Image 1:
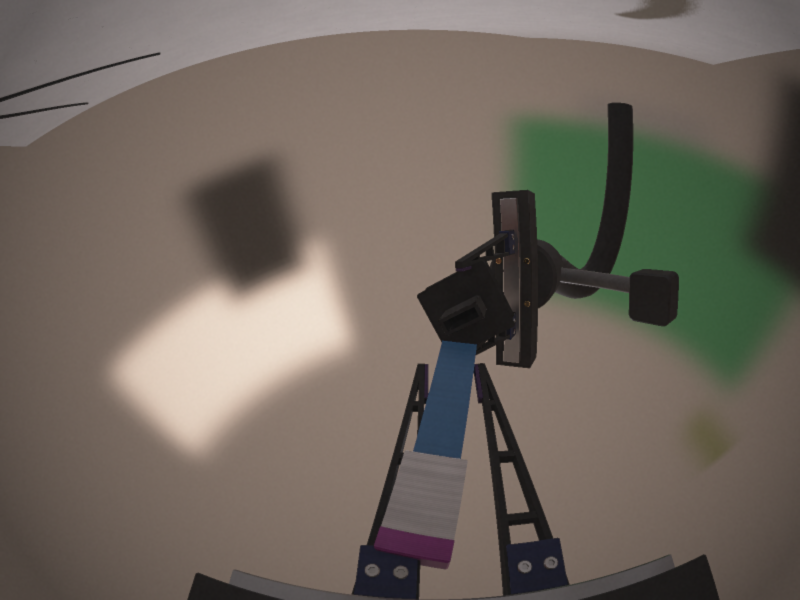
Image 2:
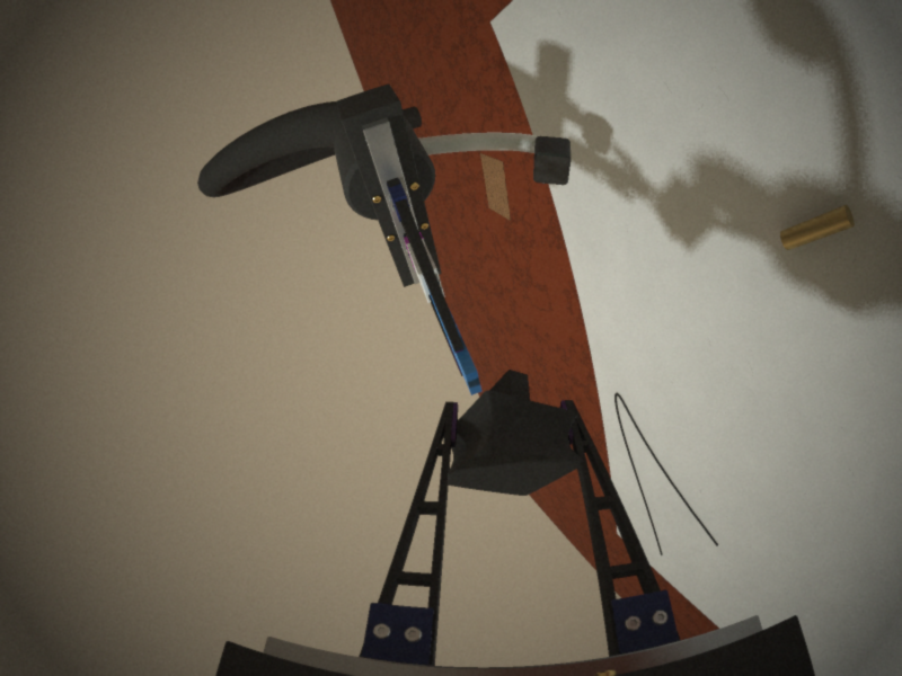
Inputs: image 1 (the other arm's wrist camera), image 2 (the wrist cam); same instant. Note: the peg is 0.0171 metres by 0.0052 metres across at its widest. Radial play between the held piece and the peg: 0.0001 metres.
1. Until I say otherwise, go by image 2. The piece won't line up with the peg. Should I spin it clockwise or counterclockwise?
Spin it 33.7° counterclockwise.

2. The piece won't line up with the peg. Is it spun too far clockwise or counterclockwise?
It's spun 33.7° too far clockwise.

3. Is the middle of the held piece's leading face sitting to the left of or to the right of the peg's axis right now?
Right

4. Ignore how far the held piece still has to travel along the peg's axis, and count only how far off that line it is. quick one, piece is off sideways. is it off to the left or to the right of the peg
to the right

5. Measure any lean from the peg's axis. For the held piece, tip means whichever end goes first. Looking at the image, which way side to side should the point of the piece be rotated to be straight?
Left

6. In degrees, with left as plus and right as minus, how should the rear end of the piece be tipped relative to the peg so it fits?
-19.3°

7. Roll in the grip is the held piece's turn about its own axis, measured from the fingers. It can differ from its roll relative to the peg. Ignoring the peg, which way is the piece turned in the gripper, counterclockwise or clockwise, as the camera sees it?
It's turned clockwise in the gripper.

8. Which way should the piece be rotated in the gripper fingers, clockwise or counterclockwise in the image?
Counterclockwise

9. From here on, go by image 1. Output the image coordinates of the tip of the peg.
(459, 346)

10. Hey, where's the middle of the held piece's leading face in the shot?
(461, 319)

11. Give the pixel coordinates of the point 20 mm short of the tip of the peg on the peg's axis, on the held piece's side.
(463, 323)

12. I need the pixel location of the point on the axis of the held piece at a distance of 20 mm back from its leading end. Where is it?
(465, 310)

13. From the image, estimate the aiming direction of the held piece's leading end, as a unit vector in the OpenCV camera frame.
[-0.28, 0.17, -0.95]

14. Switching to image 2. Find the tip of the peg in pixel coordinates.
(474, 383)

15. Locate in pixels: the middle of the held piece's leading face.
(506, 384)

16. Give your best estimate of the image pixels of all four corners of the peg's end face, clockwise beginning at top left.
(465, 375), (477, 370), (482, 391), (471, 395)

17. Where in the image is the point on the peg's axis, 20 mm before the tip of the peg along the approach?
(490, 422)

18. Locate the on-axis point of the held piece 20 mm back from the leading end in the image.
(507, 426)

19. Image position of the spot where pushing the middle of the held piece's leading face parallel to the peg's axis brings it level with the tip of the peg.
(500, 373)

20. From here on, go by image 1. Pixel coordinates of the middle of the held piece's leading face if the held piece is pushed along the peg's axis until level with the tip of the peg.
(459, 326)

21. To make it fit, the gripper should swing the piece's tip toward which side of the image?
Right

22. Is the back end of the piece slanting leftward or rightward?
It slants rightward.

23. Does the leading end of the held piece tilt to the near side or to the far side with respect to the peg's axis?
Near side

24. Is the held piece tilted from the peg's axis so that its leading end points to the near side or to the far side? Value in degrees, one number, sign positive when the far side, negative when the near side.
-19.6
